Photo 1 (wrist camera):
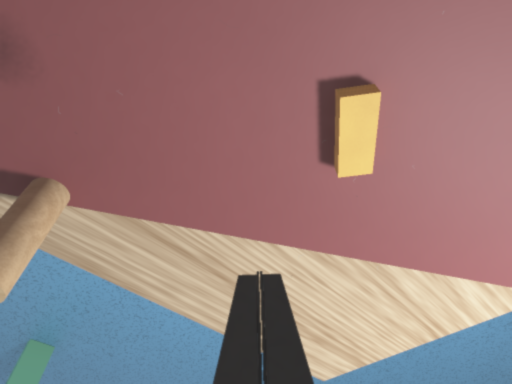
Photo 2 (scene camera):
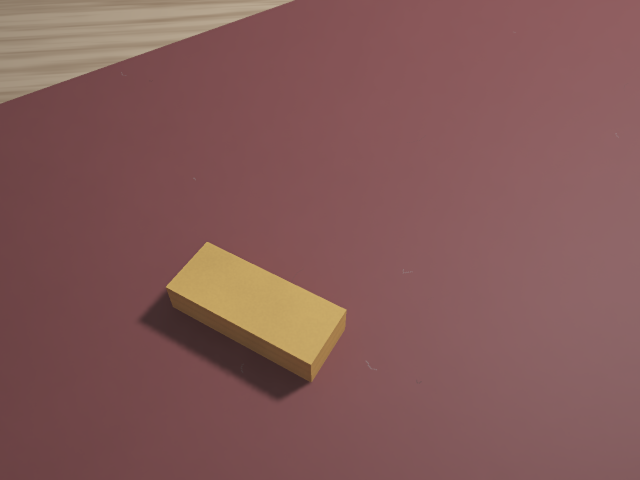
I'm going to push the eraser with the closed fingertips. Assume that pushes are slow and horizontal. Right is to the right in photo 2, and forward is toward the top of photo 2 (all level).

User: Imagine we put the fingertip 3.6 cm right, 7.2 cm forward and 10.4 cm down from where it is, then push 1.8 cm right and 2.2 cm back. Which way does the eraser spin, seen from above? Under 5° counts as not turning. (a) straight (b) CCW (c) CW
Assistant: c
